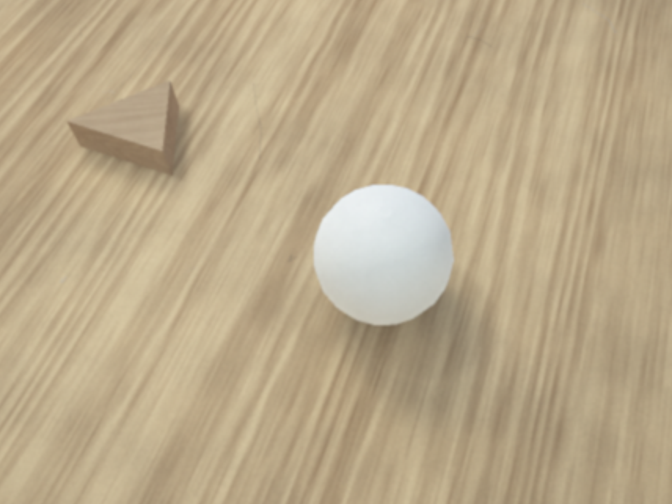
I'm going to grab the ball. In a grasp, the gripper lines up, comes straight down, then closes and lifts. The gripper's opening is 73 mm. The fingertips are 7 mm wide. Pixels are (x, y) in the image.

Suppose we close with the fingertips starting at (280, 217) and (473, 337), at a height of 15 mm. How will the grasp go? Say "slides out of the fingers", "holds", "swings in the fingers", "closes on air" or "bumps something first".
holds
